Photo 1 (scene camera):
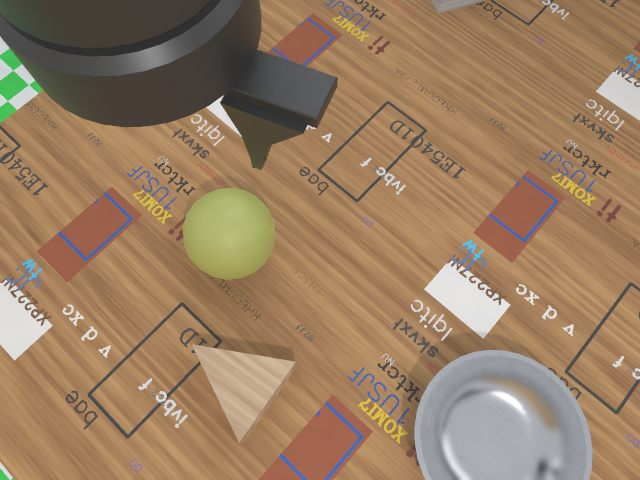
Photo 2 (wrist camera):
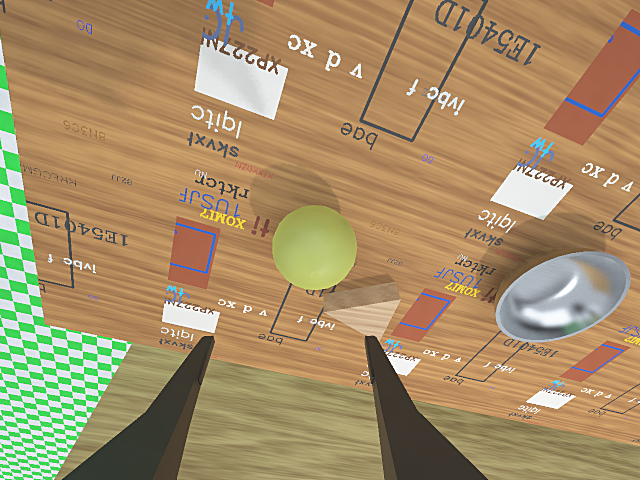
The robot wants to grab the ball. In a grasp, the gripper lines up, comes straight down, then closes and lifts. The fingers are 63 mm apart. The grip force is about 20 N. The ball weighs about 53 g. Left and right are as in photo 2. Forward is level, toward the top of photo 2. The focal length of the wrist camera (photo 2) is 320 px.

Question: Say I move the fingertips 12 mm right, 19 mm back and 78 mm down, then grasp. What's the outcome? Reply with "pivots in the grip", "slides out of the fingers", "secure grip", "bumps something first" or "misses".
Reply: secure grip
